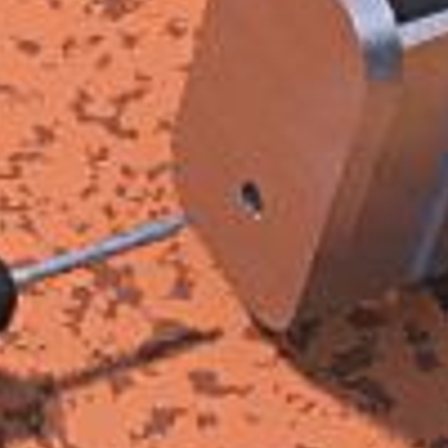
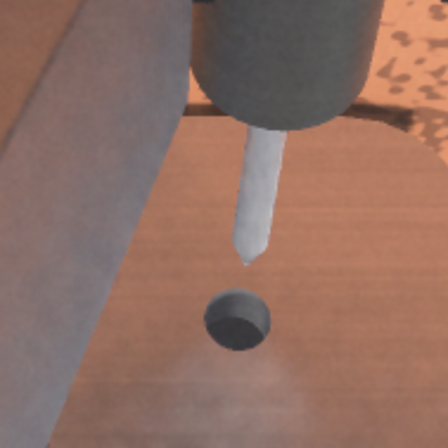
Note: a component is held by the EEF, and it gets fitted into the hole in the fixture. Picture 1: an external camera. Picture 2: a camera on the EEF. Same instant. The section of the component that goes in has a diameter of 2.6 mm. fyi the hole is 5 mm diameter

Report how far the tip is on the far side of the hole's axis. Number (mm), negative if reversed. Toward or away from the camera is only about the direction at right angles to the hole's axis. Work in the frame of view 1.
0.8
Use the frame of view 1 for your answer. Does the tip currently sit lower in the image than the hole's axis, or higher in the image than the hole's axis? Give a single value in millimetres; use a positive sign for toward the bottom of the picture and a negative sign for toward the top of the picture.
0.2
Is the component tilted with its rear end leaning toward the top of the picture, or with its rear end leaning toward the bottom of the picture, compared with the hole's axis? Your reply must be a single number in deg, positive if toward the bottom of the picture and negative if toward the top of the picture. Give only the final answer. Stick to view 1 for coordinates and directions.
0
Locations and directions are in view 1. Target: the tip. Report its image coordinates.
(196, 218)
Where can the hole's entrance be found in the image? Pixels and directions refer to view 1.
(251, 197)
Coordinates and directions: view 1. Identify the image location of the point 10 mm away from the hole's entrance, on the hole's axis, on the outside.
(182, 221)
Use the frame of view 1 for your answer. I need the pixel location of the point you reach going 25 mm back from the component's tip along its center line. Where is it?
(20, 278)
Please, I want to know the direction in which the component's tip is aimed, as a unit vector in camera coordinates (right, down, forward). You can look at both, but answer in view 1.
[0.92, -0.32, 0.21]
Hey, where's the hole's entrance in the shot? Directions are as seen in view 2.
(237, 319)
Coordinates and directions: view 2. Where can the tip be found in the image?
(246, 263)
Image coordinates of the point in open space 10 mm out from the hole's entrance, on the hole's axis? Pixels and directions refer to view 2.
(245, 259)
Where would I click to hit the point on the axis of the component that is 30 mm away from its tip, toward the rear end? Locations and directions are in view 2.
(279, 43)
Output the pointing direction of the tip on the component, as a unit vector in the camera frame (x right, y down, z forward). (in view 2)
[-0.01, 0.63, 0.78]
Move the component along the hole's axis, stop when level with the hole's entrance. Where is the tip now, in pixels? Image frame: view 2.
(240, 309)
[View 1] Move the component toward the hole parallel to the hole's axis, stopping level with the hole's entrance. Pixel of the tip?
(249, 199)
